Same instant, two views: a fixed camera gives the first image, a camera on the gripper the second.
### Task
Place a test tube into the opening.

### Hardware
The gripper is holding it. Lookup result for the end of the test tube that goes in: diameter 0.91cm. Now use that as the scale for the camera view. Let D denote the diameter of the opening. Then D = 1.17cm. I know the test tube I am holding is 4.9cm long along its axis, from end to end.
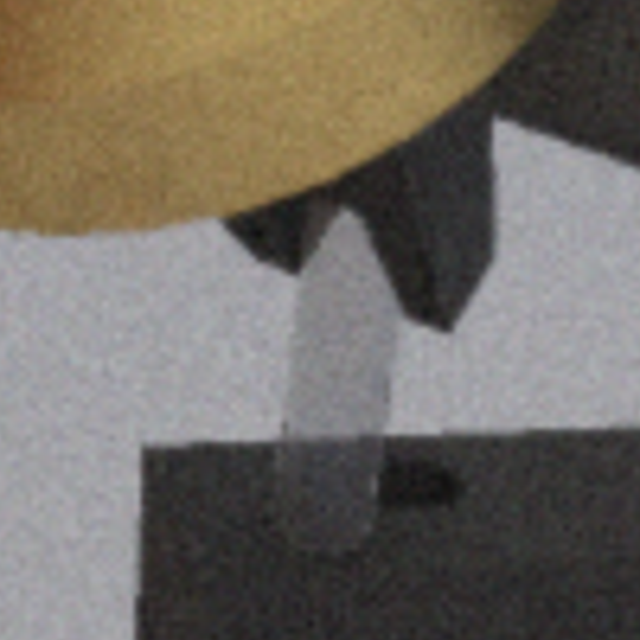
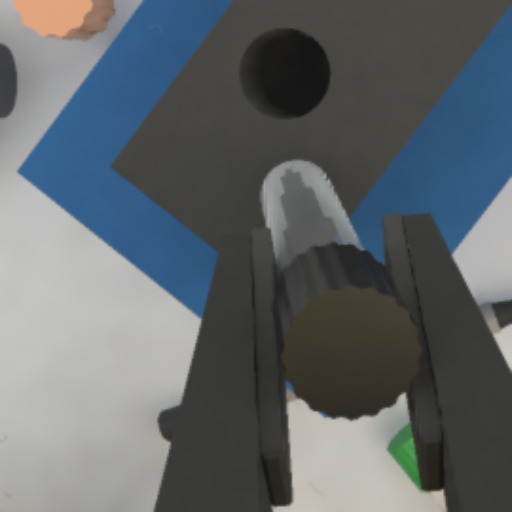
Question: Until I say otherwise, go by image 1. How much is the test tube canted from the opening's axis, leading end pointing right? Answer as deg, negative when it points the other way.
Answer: -3
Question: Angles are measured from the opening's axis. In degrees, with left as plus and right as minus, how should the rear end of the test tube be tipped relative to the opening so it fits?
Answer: +3°
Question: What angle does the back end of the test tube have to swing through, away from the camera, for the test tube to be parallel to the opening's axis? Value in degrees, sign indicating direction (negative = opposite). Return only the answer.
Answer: 14
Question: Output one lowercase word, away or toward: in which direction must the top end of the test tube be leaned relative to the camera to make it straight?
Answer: away
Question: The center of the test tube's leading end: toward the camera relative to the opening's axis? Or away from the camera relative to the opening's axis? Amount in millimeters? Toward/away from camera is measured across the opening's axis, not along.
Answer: toward, 13.0 mm
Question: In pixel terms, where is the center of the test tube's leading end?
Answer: (321, 525)
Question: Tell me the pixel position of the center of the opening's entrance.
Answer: (407, 483)
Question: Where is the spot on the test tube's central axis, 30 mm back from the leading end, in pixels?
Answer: (355, 253)
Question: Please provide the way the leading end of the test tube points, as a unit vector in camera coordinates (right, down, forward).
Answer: [-0.15, 0.75, 0.65]
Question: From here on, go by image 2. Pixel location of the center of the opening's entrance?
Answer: (284, 73)
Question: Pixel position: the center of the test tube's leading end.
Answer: (296, 193)
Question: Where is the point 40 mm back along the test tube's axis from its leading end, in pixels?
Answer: (337, 311)
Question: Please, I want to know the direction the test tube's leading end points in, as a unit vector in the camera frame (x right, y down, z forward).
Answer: [-0.06, -0.13, 0.99]
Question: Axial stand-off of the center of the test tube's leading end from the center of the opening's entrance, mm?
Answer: 1.1 mm
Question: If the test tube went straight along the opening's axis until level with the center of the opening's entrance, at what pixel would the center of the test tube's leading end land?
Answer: (297, 192)
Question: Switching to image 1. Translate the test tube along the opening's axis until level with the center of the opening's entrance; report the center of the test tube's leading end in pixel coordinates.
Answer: (320, 536)
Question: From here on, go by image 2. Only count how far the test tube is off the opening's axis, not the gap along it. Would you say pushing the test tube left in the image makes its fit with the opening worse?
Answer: No
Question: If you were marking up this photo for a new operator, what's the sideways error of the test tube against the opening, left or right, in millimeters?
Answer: Right, 1.6 mm
